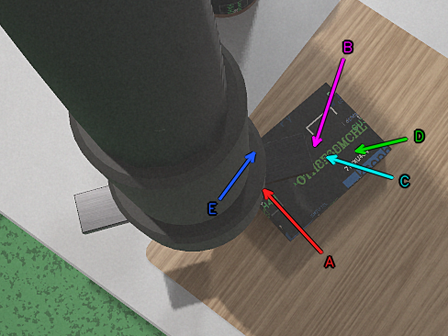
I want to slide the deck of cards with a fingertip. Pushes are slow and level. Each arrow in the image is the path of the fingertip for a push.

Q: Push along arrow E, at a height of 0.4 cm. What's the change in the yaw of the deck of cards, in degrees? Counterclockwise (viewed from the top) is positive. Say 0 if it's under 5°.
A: -26
